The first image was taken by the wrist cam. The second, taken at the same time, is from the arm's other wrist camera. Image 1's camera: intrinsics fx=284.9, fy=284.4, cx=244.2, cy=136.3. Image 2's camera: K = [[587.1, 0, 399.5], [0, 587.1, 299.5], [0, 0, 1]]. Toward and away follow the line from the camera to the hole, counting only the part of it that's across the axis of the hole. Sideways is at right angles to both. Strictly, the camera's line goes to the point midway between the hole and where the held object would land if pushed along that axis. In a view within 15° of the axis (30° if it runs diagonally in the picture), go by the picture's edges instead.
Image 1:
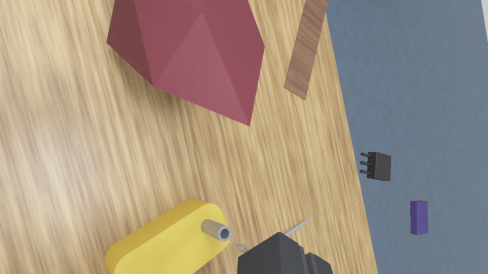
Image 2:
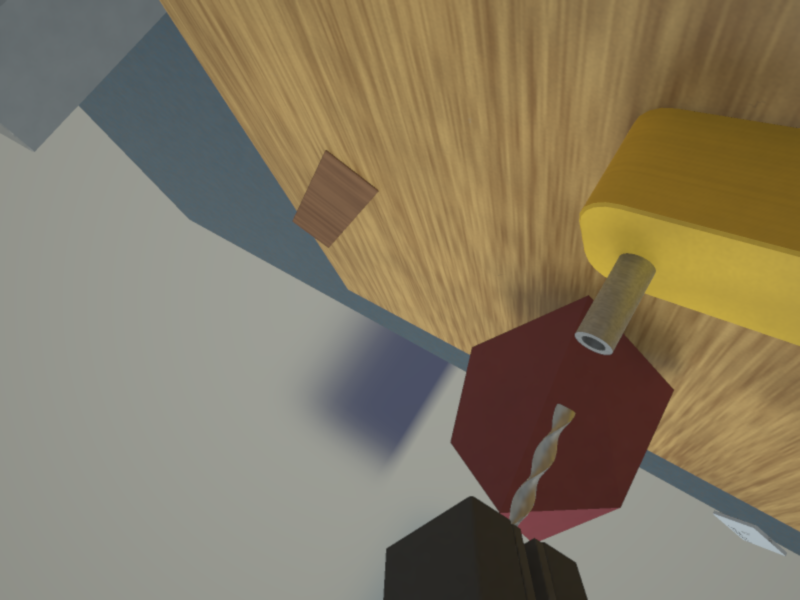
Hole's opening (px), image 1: (224, 233)
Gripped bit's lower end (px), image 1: (239, 245)
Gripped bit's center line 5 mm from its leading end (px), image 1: (245, 249)
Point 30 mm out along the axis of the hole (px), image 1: (264, 250)
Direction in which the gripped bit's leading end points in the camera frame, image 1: [-0.51, 0.04, 0.86]
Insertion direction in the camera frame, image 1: [-0.56, 0.06, 0.82]
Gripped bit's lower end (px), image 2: (566, 408)
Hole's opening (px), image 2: (593, 343)
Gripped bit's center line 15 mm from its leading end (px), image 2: (530, 486)
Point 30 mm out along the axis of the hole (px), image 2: (513, 486)
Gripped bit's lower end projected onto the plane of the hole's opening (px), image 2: (601, 344)
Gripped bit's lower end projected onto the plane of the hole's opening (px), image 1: (222, 238)
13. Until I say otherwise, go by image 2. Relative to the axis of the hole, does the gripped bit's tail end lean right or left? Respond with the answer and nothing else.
Right
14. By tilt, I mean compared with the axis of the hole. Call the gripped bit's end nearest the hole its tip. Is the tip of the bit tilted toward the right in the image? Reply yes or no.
no
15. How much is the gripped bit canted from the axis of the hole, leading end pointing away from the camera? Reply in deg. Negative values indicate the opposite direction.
+1
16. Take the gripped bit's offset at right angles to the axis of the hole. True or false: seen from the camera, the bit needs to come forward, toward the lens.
False
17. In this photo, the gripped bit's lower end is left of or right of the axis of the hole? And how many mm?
Right, 1.3 mm
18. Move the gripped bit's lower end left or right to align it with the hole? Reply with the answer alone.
Left
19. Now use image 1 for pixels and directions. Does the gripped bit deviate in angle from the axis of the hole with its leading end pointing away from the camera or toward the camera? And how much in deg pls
Away, 2 deg
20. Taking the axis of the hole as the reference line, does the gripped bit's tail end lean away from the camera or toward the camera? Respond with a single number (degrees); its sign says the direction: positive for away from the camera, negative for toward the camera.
-2
